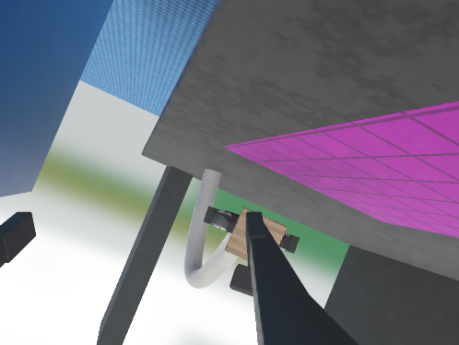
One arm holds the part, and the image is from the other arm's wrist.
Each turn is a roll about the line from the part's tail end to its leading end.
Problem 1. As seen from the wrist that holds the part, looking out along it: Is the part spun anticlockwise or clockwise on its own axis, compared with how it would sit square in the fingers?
anticlockwise
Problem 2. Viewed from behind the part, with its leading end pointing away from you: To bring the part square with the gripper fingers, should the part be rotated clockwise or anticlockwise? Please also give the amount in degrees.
5° clockwise
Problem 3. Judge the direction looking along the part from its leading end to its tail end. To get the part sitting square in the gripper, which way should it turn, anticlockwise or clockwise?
anticlockwise
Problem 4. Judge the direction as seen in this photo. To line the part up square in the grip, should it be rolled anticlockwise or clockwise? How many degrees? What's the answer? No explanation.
5° anticlockwise
